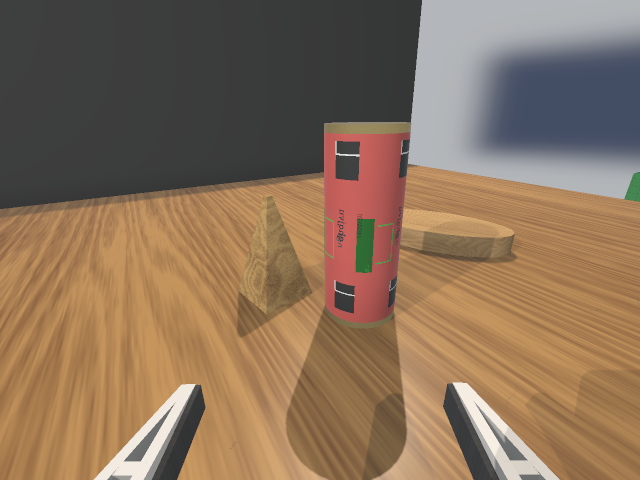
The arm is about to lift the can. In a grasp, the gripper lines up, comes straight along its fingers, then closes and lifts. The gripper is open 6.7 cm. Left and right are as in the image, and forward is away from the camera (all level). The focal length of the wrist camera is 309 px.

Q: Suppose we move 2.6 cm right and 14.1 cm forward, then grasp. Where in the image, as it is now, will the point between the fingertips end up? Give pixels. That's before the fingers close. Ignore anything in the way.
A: [358, 225]

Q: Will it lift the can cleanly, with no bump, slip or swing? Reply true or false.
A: true

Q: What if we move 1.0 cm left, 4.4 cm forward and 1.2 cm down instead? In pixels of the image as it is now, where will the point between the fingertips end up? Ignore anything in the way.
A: [299, 329]

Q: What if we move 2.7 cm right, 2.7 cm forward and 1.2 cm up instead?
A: [399, 303]
